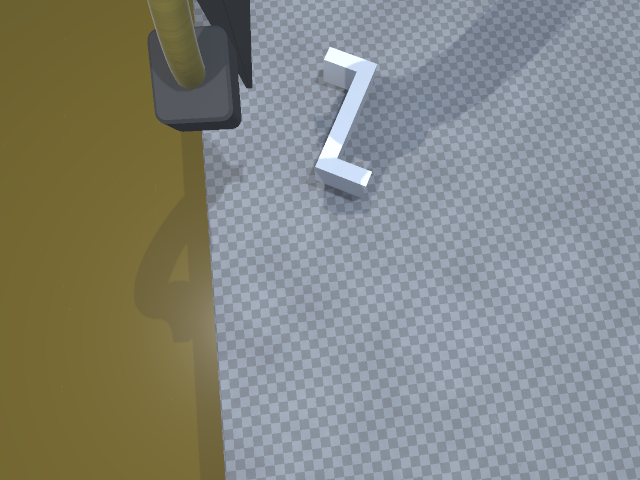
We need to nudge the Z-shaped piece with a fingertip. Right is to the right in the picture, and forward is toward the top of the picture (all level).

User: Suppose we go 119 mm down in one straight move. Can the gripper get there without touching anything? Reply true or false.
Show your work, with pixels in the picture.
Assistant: Path of the gripper's tip: (249, 84) to (269, 155)
Height above the table: 127 mm to 8 mm
Nothing is in the way.
Answer: true
